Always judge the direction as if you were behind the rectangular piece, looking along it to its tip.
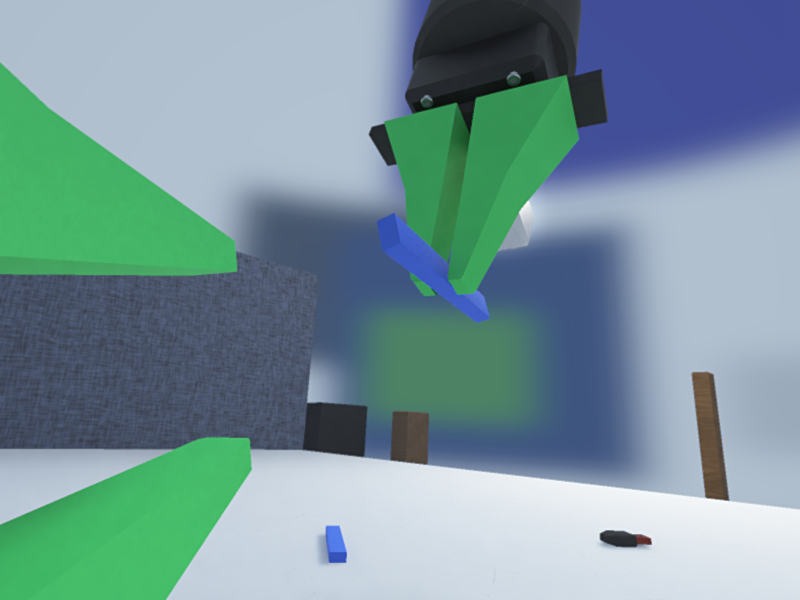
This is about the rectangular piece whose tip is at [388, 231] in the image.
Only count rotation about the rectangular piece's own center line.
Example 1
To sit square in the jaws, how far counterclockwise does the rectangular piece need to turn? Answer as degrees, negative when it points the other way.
19
